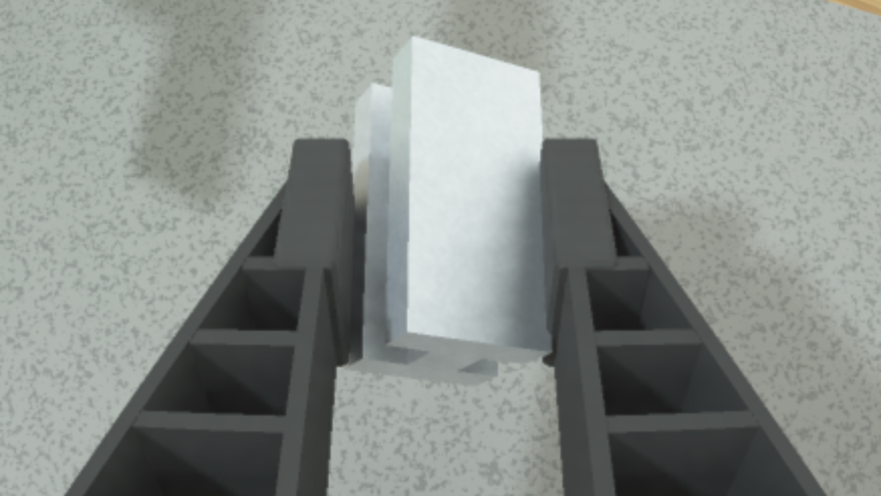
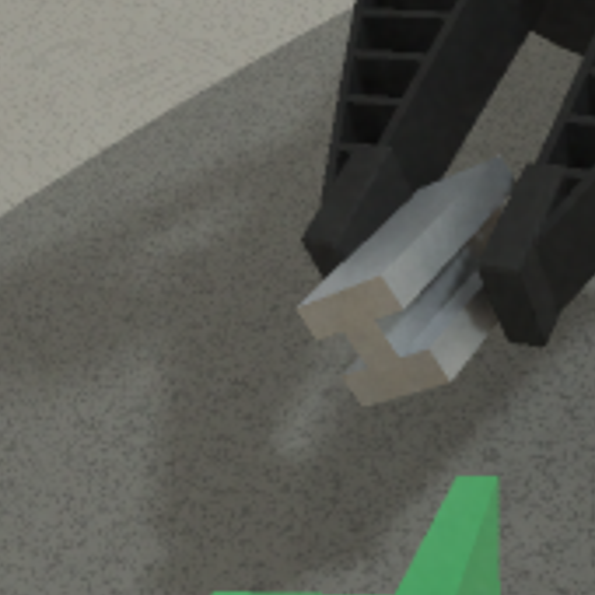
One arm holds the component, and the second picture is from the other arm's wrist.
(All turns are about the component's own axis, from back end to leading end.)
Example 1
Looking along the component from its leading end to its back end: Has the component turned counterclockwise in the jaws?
yes
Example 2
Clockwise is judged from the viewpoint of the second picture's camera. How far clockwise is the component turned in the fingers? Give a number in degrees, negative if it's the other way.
-27
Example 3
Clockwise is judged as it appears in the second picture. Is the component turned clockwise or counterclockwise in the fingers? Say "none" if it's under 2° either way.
counterclockwise
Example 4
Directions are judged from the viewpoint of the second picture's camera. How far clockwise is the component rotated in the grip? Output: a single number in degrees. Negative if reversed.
-27
